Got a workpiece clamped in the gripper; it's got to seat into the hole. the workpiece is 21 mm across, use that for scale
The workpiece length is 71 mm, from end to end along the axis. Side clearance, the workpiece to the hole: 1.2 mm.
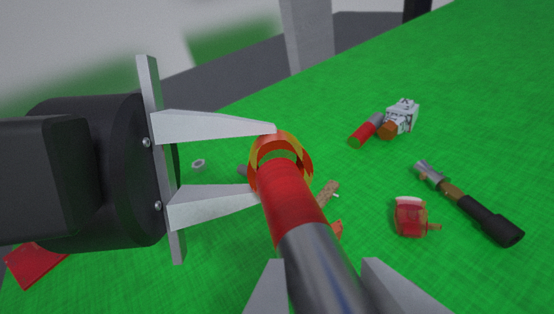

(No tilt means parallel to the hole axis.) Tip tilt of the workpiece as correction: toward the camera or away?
As correction, the tip should be tilted 19° away from the camera.
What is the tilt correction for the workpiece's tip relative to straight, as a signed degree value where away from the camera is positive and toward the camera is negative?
+19°
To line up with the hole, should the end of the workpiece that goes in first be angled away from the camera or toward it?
away
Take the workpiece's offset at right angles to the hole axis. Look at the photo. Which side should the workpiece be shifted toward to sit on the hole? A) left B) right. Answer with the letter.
B
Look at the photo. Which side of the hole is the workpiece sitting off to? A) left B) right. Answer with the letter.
A
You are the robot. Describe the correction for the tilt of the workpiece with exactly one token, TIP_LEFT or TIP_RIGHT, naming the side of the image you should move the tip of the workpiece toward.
TIP_RIGHT
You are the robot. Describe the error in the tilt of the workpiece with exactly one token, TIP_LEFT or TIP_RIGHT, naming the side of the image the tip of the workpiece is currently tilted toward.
TIP_LEFT
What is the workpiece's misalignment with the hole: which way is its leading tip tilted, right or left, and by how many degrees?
Left, 7 degrees
